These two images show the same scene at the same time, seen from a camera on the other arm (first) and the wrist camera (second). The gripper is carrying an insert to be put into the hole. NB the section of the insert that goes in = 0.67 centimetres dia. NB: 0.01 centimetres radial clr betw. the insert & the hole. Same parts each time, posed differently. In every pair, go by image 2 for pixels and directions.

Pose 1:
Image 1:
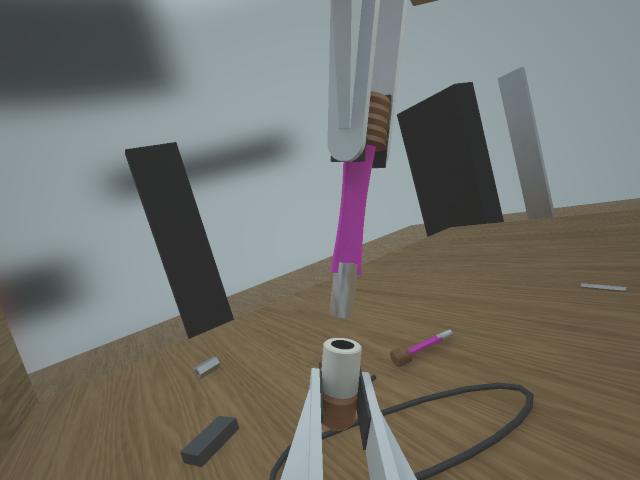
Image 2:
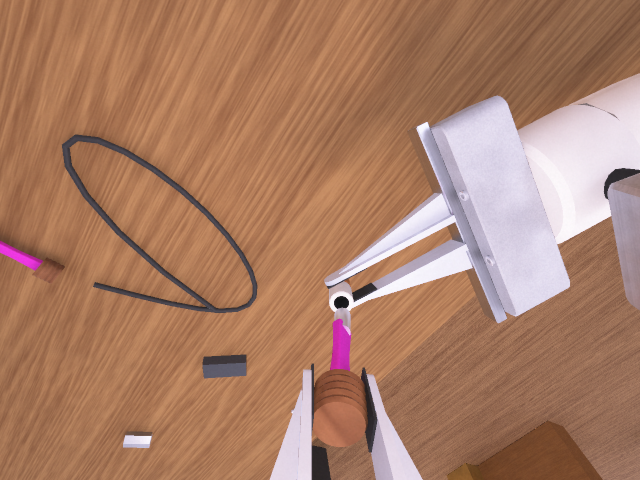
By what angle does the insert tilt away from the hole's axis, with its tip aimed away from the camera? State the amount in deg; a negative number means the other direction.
0.8
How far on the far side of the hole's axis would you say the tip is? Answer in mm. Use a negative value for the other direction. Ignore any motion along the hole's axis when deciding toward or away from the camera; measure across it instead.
1

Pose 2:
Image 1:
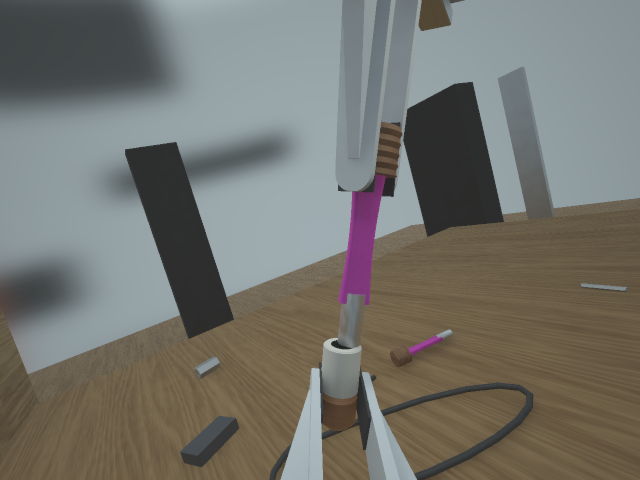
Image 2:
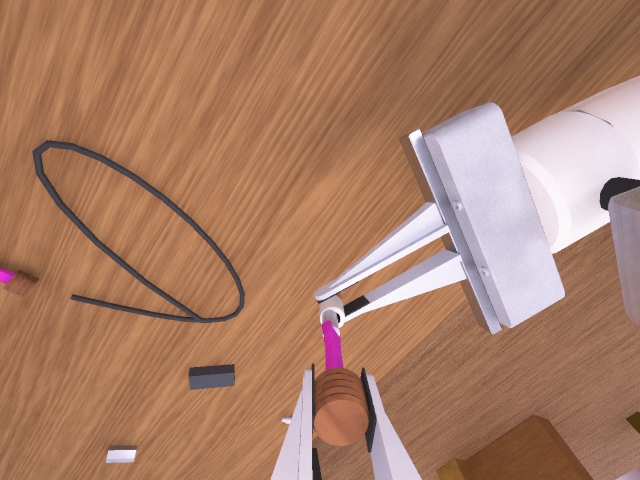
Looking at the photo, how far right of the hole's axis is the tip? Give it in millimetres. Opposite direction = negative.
-1
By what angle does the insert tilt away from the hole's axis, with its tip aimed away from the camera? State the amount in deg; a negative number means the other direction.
2.0
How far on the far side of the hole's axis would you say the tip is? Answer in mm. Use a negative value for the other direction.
-1
